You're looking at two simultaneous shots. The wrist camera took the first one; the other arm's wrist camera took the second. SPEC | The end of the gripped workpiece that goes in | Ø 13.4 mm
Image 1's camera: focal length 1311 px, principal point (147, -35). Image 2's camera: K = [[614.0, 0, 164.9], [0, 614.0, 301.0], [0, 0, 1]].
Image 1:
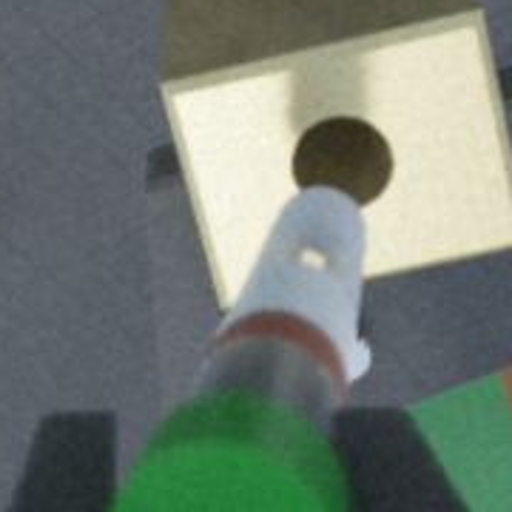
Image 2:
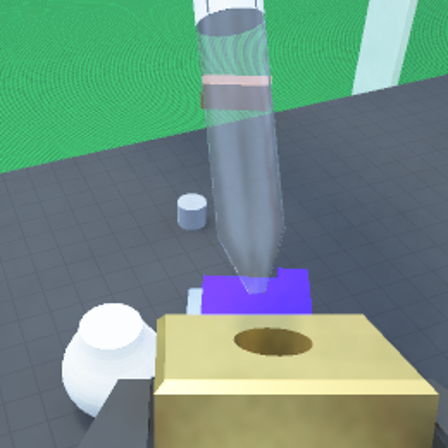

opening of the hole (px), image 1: (342, 164)

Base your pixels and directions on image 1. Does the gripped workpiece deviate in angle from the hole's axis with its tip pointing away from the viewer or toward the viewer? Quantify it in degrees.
15° away

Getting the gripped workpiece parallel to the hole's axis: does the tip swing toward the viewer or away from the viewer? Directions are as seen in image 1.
toward
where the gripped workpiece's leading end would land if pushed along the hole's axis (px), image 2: (254, 345)
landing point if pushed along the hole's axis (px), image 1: (319, 184)
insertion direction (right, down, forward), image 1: [0.03, -0.26, 0.97]
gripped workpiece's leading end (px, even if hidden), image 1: (326, 216)
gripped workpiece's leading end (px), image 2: (256, 293)
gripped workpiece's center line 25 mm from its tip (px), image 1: (313, 257)
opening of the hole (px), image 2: (272, 341)
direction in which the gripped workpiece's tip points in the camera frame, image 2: [0.10, 0.99, 0.04]
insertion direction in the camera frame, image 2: [0.00, 0.95, 0.30]

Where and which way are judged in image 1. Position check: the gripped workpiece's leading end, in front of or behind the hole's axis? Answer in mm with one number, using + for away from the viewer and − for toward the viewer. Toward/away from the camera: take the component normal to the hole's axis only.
+2

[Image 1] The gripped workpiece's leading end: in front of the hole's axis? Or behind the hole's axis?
behind
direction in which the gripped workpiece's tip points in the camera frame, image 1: [0.20, -0.03, 0.98]

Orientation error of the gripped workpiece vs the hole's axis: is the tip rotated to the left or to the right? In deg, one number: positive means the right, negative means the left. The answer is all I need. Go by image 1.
+6
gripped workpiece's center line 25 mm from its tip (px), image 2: (244, 167)
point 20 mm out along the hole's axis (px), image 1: (357, 222)
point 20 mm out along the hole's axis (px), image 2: (278, 247)
